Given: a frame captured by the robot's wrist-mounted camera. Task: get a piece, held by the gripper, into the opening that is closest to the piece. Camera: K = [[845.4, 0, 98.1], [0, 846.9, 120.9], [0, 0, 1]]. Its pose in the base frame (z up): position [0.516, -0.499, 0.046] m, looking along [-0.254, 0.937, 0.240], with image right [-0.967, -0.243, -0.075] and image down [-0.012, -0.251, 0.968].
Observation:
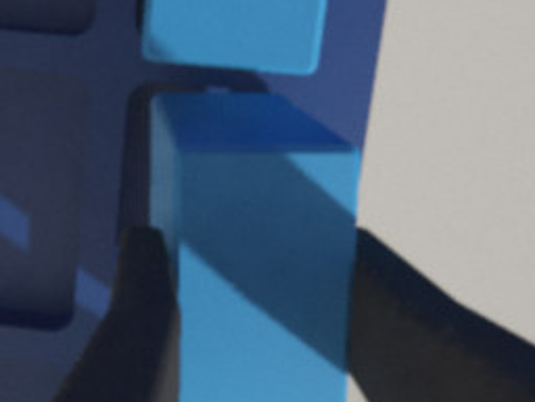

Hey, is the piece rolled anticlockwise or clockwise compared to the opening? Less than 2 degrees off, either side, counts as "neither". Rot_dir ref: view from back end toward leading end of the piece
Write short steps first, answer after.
Across its leading end, its midline runs from (155, 216) to (274, 216)
Matched to the opening, that would run from (155, 212) to (274, 221)
So it's rolled about 4° anticlockwise
So: Anticlockwise

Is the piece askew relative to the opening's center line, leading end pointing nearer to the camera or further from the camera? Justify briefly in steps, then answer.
Leading end at (215, 216)
30 mm back along its center line: (245, 282)
If it were straight, that would be at (223, 293)
The difference has a component of 9.3 px nearer to the camera
At about 6.94 px/mm, that's 9.3 / 6.94 = 1.3 mm
Its back end leans asin(1.3 / 30) = 2° that way, so its leading end points further from the camera
So: Further

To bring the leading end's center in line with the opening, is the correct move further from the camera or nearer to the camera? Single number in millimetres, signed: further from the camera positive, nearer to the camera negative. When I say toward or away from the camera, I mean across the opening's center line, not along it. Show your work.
Leading end at (215, 216), opening at (196, 222)
Gap along the axis ≈ 3.2 mm
Pushed straight in, it lands at (214, 210)
Its miss has a component of 10.7 px nearer to the camera
Scale that way ≈ 5.49 px/mm
Offset = 10.7 / 5.49 = 1.9 mm
So: 1.9

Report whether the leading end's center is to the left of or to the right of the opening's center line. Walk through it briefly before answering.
Leading end at (215, 216), opening at (196, 222)
Gap along the axis ≈ 3.2 mm
Pushed straight in, it lands at (214, 210)
Its miss has a component of 18.7 px to the right
Scale that way ≈ 5.83 px/mm
Offset = 18.7 / 5.83 = 3.2 mm
So: Right

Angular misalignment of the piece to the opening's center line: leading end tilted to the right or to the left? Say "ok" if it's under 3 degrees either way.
Left

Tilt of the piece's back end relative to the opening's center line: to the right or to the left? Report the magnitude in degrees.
Right, 6 degrees

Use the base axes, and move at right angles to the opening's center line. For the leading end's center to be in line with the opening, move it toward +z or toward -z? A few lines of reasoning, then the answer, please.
Move to the right ≈ -3.2 mm, along [-0.93, -0.33, -0.17]
Move further from the camera ≈ 1.9 mm, along [-0.16, -0.06, 0.99]
z: -3.2 × -0.17 + 1.9 × 0.99 = 2.4 mm
So: +z

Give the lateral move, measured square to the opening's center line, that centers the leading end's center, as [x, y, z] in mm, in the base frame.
[2.7, 1.0, 2.5]

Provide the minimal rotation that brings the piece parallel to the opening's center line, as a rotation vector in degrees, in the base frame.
[-3, -1, 5]

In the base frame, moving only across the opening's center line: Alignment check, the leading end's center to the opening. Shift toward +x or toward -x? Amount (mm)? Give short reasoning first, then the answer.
Move to the right ≈ -3.2 mm, along [-0.93, -0.33, -0.17]
Move further from the camera ≈ 1.9 mm, along [-0.16, -0.06, 0.99]
x: -3.2 × -0.93 + 1.9 × -0.16 = 2.7 mm
So: +x, 2.7 mm

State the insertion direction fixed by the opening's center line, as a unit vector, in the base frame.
[-0.34, 0.94, 0.00]

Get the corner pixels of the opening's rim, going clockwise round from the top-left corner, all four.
(129, 79), (294, 94), (259, 356), (106, 338)

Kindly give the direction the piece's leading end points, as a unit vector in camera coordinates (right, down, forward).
[0.00, -0.18, 0.98]
